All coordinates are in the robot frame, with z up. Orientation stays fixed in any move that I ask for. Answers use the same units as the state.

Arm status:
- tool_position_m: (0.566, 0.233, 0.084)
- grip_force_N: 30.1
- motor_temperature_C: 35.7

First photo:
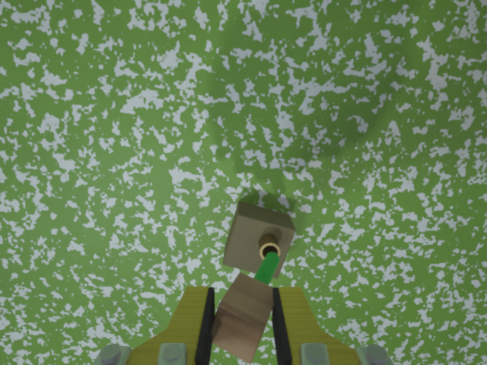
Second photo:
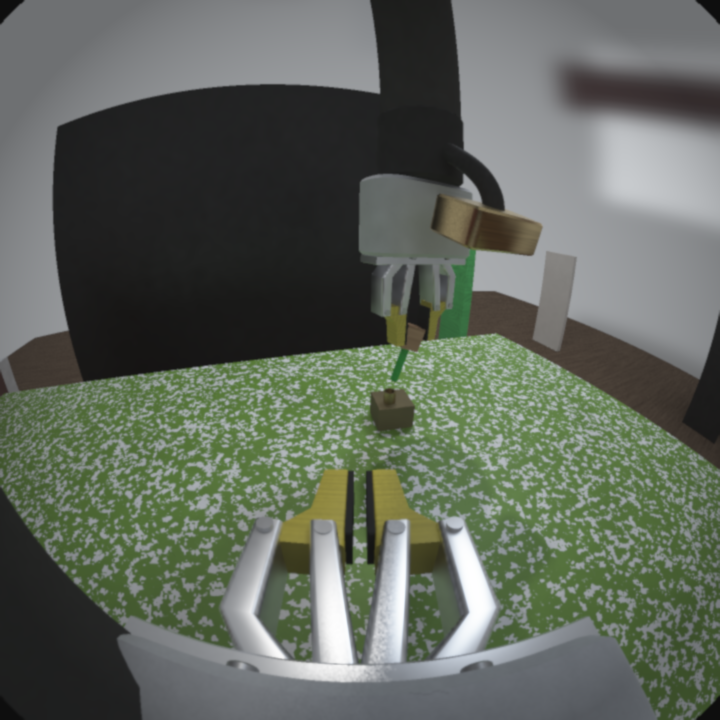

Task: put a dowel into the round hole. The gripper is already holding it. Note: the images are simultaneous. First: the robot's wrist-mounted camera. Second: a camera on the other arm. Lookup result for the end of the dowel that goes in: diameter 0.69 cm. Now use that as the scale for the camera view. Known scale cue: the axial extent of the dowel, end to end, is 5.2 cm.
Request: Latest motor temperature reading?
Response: 35.7 C
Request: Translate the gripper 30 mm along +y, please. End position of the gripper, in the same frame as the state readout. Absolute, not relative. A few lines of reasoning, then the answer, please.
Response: Now at (0.566, 0.233, 0.084)
Move by (0.000, 0.030, 0.000)
x: 0.566 + 0.000 = 0.566
y: 0.233 + 0.030 = 0.263
z: 0.084 + 0.000 = 0.084
Final answer: (0.566, 0.263, 0.084)
